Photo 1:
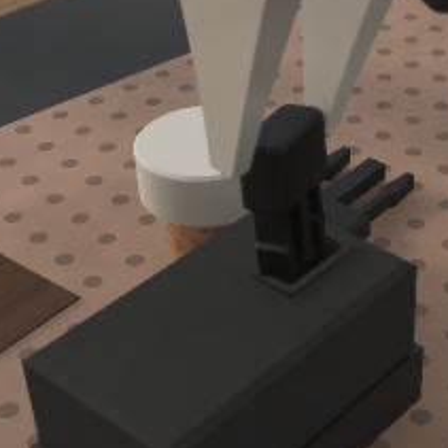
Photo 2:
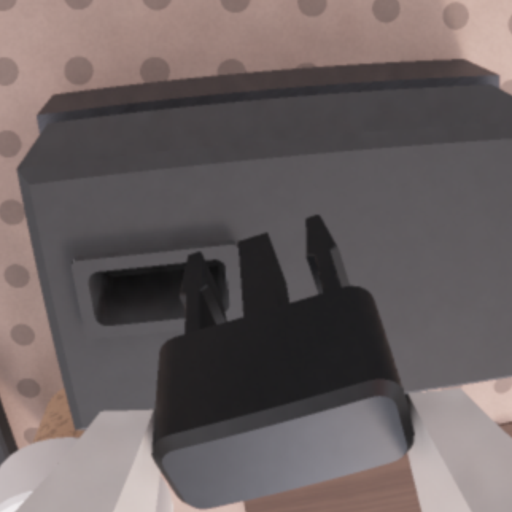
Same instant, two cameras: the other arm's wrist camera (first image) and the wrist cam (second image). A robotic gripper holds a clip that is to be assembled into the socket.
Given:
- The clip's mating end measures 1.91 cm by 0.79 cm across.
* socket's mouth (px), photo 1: [304, 257]
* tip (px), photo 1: [293, 259]
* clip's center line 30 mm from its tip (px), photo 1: [281, 136]
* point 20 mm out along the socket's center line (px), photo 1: [301, 189]
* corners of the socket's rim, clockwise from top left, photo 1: [261, 270], [316, 231], [345, 245], [290, 286]
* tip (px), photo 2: [262, 260]
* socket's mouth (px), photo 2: [159, 293]
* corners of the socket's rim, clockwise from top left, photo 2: [86, 272], [225, 258], [230, 313], [96, 327]
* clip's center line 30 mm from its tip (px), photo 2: [283, 435]
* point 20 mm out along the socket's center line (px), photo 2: [156, 369]
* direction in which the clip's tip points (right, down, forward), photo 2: [-0.02, -0.53, 0.85]
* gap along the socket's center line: 13.1 mm
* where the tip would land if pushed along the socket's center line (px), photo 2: [252, 221]
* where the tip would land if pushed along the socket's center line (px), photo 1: [295, 304]
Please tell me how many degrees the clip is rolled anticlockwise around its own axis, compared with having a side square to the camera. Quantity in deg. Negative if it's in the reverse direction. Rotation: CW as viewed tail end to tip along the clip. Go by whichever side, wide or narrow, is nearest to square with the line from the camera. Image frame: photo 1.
-30
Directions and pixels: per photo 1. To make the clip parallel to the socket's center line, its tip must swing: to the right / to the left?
left
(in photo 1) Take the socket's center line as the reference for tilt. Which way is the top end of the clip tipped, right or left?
It's tipped left.
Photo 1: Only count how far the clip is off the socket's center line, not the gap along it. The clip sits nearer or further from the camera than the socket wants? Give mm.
Nearer, 17.4 mm.
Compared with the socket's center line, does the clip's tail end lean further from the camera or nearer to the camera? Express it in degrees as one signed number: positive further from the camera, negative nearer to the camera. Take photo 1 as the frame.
7
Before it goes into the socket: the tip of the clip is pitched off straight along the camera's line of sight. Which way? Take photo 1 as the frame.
Toward the lens
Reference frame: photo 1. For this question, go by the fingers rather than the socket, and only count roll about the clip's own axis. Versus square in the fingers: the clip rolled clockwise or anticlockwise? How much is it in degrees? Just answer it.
anticlockwise, 14°
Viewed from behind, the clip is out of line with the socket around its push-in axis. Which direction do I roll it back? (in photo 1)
Clockwise
